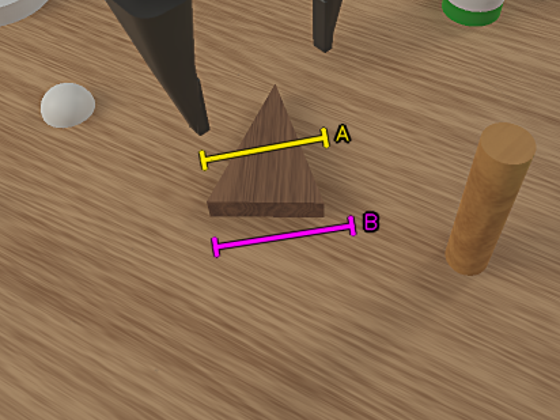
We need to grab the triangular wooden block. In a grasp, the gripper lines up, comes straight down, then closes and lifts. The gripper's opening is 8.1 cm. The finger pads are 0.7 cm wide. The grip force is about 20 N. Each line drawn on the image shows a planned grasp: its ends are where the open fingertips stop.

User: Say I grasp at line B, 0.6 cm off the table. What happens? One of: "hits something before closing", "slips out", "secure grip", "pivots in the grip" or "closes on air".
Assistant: closes on air
